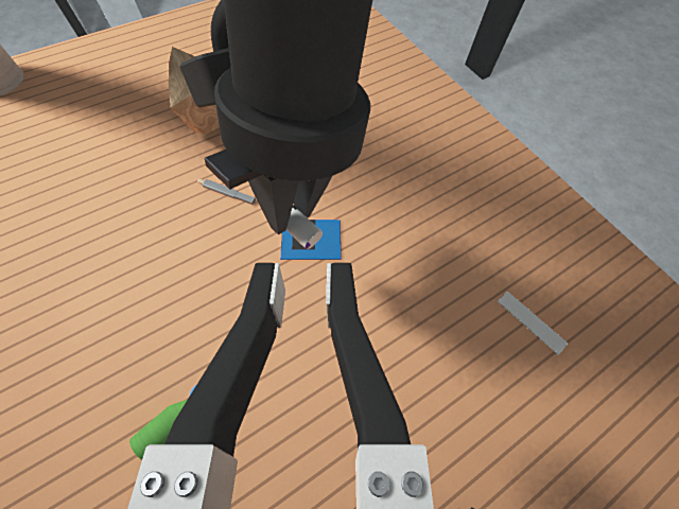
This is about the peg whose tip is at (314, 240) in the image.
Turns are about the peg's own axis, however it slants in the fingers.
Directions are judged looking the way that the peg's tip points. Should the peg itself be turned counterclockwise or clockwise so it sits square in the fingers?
Counterclockwise
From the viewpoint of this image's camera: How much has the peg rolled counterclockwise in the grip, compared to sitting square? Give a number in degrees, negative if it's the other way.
27
